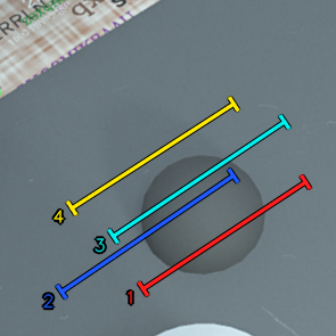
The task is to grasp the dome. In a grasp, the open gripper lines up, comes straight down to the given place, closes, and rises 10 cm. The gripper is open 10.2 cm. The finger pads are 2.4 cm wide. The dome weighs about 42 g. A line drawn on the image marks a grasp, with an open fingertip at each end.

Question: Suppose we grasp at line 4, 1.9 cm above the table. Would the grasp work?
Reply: No
